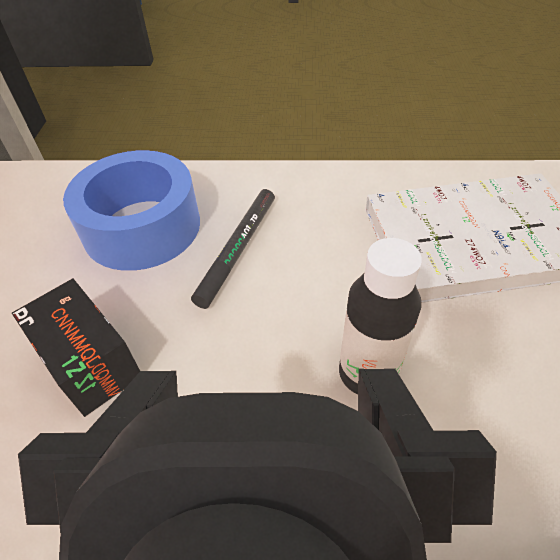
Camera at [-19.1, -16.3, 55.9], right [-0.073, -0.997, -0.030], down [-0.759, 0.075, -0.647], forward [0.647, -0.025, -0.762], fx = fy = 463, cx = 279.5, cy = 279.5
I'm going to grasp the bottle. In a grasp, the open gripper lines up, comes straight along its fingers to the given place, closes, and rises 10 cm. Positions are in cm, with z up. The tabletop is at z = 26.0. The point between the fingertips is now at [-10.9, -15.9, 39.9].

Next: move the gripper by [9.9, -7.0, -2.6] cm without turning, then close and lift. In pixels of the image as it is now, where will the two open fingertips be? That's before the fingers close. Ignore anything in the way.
[323, 242] and [445, 240]

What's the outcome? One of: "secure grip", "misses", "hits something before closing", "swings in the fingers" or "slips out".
secure grip
